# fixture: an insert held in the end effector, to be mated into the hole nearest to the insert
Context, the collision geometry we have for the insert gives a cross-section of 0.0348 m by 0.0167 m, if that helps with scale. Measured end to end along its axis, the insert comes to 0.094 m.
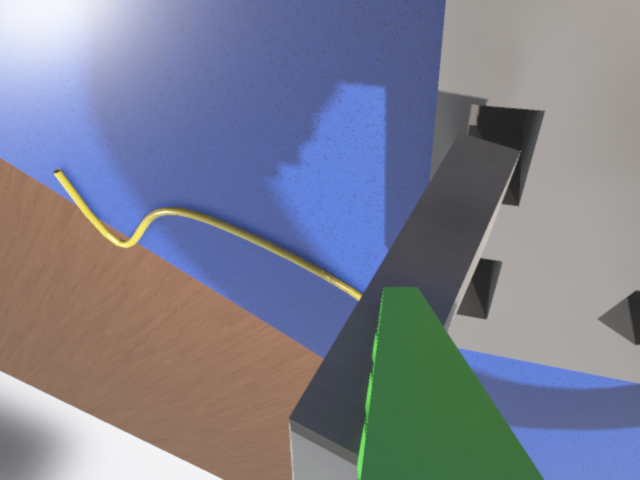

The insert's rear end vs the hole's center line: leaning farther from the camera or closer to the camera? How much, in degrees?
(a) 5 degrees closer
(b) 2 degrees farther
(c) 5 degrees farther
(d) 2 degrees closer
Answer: a

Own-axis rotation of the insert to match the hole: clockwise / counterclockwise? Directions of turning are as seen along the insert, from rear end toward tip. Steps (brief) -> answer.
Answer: Across its tip, its midline runs from (452, 180) to (499, 196)
Matched to the hole, that would run from (451, 182) to (500, 194)
So it's rolled about 5° clockwise
=> counterclockwise

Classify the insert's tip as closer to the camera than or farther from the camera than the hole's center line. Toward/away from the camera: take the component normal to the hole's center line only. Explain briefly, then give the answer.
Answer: Tip at (475, 188), hole at (496, 159)
Gap along the axis ≈ 20.6 mm
Pushed straight in, it lands at (481, 144)
Its miss has a component of 13.5 px closer to the camera
Scale that way ≈ 2.5 px/mm
Offset = 13.5 / 2.5 = 5.4 mm
=> closer

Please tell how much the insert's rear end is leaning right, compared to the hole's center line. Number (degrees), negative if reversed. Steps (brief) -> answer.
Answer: Tip at (475, 188)
50 mm back along its center line: (413, 312)
If it were straight, that would be at (456, 332)
The difference has a component of 44.1 px left
At about 4.39 px/mm, that's 44.1 / 4.39 = 10.0 mm
Its rear end leans asin(10.0 / 50) = 12° that way, so its tip points right
=> -12

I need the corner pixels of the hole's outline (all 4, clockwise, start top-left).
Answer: (471, 104), (545, 110), (518, 206), (457, 198)

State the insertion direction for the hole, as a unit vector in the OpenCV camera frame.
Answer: [0.27, -0.74, 0.62]

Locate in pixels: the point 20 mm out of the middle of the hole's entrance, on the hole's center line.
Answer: (492, 201)

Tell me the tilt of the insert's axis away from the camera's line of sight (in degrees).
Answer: 39 degrees
